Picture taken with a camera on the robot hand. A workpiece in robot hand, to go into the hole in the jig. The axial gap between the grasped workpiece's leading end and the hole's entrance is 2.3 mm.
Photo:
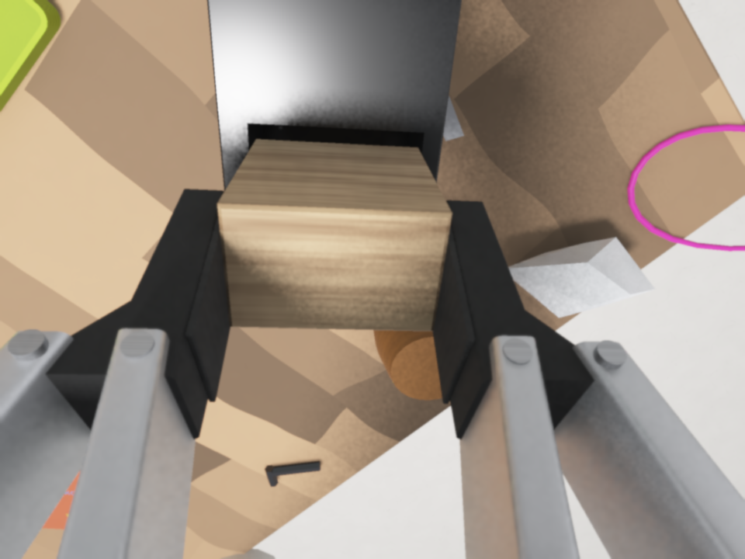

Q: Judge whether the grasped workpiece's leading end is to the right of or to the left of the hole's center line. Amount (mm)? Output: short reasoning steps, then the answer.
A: Leading end at (336, 191), hole at (335, 185)
Gap along the axis ≈ 2.3 mm
Pushed straight in, it lands at (336, 188)
Its miss has a component of 1.5 px to the right
Scale that way ≈ 3.47 px/mm
Offset = 1.5 / 3.47 = 0.4 mm
Answer: 0.4 mm right

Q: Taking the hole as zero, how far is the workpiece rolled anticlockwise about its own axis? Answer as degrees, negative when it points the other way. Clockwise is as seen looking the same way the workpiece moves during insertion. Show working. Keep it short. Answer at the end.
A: Across its leading end, its midline runs from (261, 188) to (409, 194)
Matched to the hole, that would run from (261, 188) to (409, 194)
So it's rolled about 0°
Answer: 0

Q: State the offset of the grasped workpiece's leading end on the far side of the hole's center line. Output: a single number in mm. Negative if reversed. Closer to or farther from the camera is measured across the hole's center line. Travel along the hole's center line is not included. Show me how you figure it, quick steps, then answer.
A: Leading end at (336, 191), hole at (335, 185)
Gap along the axis ≈ 2.3 mm
Pushed straight in, it lands at (336, 188)
Its miss has a component of 3.8 px further from the camera
Scale that way ≈ 3.33 px/mm
Offset = 3.8 / 3.33 = 1.1 mm
Answer: 1.1

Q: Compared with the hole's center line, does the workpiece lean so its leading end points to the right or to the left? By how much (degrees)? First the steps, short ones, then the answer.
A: Leading end at (336, 191)
30 mm back along its center line: (335, 236)
If it were straight, that would be at (335, 235)
The difference has a component of 0.0 px to the left
At about 4.33 px/mm, that's 0.0 / 4.33 = 0.0 mm
Its rear end leans asin(0.0 / 30) = 0° that way
Answer: 0°

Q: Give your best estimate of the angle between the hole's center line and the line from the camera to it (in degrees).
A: 19

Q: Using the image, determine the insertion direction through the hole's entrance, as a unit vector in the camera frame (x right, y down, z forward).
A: [-0.06, -0.50, 0.87]

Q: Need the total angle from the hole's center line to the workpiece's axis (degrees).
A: 0
